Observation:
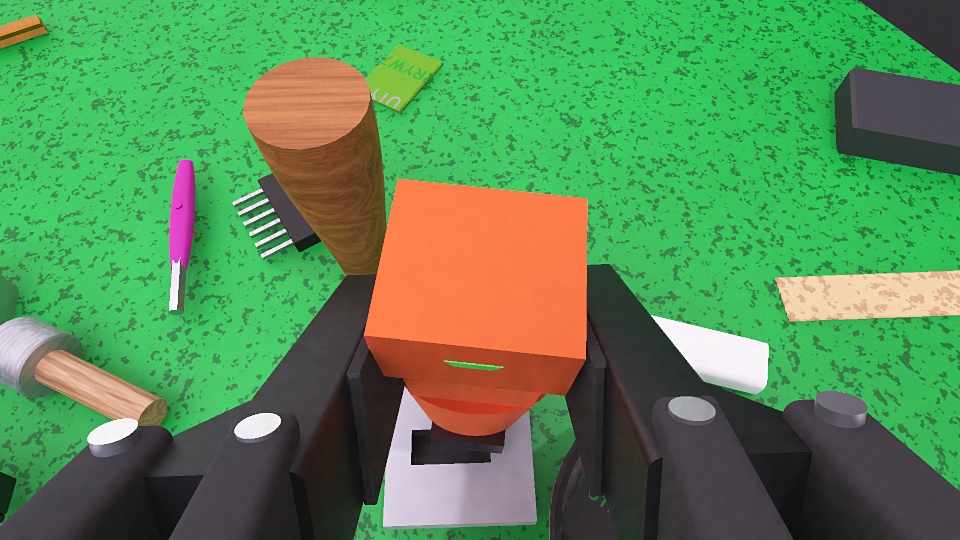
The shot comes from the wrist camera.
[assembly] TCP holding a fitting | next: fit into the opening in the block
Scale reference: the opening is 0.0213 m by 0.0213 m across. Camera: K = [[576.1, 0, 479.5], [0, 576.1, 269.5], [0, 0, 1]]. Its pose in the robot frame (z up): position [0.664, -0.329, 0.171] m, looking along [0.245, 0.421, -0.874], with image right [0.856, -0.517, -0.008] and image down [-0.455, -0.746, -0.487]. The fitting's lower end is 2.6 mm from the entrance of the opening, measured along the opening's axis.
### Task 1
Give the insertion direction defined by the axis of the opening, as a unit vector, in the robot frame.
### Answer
[0.00, 0.00, -1.00]

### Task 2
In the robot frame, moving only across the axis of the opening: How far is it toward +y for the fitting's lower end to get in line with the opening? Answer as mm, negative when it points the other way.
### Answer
1

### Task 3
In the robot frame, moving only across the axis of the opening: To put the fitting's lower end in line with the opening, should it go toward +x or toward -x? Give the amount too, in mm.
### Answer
-x, 5 mm

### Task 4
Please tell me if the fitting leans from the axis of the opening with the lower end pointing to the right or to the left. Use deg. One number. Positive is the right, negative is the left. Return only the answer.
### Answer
-2.8

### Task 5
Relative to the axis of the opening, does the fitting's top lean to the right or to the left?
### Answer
right

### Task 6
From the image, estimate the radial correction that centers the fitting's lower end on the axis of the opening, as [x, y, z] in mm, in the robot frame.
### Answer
[-5.4, 1.5, 0.0]

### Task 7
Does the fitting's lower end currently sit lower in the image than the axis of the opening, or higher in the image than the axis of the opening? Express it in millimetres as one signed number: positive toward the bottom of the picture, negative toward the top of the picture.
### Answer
-1

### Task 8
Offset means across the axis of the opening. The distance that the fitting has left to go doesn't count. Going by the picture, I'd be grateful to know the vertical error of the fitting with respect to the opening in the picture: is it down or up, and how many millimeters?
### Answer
Up, 1 mm

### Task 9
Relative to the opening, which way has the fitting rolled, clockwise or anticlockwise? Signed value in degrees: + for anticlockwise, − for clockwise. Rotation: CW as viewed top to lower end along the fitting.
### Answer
-7.4

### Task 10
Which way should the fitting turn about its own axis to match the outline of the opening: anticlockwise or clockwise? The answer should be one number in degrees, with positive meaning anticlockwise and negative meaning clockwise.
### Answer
7.4

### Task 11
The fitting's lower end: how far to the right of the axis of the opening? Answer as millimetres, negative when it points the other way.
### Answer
5

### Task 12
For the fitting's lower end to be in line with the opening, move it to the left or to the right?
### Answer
left
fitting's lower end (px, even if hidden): (470, 415)
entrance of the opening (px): (450, 423)
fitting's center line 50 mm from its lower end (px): (476, 347)
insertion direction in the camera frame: [0.01, 0.49, 0.87]
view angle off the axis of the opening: 14.6°
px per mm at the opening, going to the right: 3.6
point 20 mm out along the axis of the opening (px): (446, 403)
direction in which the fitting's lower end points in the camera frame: [-0.04, 0.49, 0.87]
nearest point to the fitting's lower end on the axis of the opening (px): (450, 421)
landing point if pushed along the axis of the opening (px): (470, 418)
